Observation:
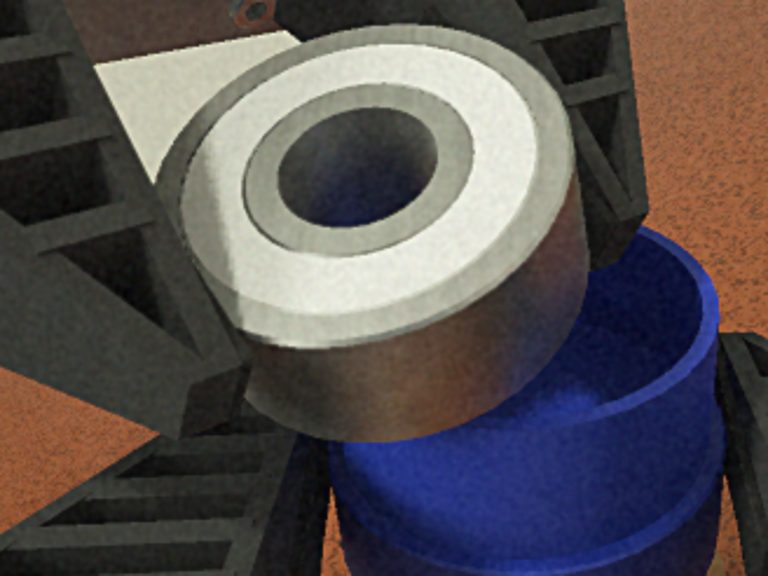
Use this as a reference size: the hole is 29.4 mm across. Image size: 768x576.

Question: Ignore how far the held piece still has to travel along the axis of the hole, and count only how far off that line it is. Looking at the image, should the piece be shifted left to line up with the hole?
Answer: No
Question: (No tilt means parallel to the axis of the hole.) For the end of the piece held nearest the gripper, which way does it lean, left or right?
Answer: left
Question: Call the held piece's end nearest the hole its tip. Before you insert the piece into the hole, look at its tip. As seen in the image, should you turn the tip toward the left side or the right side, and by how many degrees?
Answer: The left side, 7.6 degrees
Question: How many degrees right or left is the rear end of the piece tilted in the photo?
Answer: 7.6° left.
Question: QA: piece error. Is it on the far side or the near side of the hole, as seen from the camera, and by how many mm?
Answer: Near side, 3.5 mm
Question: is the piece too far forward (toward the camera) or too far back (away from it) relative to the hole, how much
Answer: too far forward, 3.5 mm
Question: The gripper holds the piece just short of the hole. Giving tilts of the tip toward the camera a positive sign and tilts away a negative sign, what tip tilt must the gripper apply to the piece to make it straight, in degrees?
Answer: +18.6°
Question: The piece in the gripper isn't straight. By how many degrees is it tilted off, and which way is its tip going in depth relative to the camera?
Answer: 18.6°, tip away from the camera
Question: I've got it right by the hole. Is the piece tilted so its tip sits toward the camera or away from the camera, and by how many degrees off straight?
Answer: Tip away from the camera, 18.6°
